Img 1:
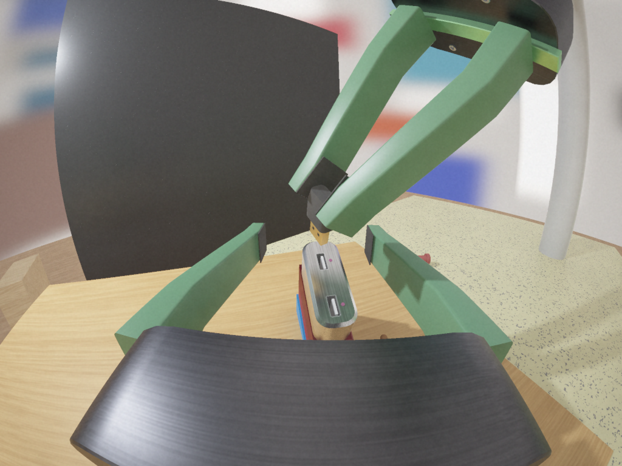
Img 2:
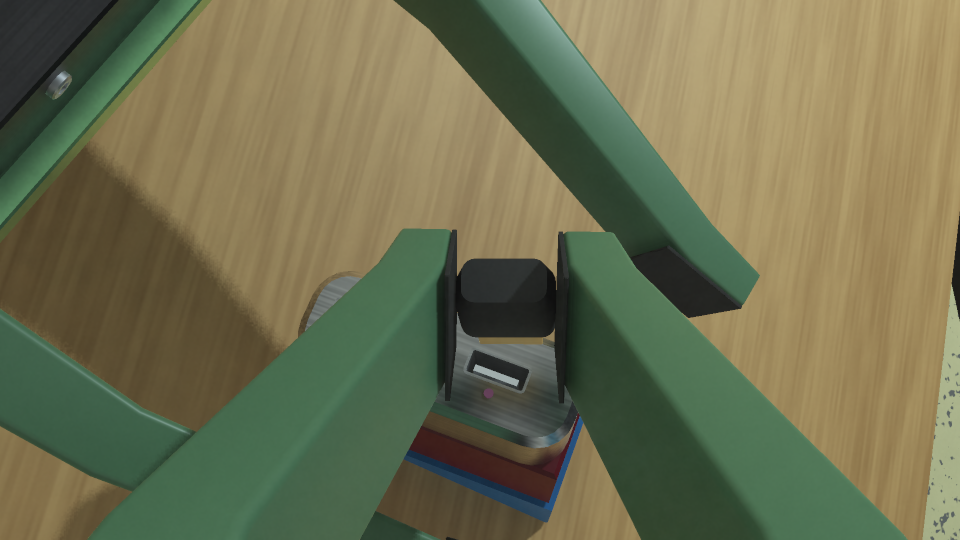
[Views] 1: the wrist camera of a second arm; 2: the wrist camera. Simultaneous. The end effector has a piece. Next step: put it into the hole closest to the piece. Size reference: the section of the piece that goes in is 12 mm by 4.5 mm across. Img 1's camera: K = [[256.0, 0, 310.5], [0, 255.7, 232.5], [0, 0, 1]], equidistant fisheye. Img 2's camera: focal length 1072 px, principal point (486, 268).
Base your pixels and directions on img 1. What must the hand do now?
Swing the piece's back end 2.9 degrees to the far side, pivoting on its tip. Turn it 19.5 degrees clockwise, as seen from its back end. Shift the piece 4 mm right and 1 mm to the near side. Then push it straight in.
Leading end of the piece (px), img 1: (318, 237)
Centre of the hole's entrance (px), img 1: (322, 261)
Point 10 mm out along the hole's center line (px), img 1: (323, 250)
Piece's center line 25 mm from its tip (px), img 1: (323, 202)
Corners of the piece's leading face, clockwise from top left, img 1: (309, 231), (316, 228), (327, 243), (320, 246)
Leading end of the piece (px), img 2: (511, 333)
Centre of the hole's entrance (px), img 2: (497, 370)
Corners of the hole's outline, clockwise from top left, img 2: (473, 349), (529, 370), (521, 391), (465, 370)
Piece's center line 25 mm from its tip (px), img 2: (505, 290)
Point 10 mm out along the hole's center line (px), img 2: (497, 358)
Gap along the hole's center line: 19 mm
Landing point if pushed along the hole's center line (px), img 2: (510, 358)
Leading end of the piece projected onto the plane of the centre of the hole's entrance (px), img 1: (316, 259)

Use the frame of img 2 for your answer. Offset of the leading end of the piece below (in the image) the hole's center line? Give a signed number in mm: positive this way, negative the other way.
-2

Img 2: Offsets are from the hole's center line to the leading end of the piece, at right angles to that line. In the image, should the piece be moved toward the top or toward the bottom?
Bottom

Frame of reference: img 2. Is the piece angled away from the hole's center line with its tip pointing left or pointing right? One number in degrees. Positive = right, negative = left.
2.9

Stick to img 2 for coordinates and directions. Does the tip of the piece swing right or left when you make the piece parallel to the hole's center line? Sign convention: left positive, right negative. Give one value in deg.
2.9
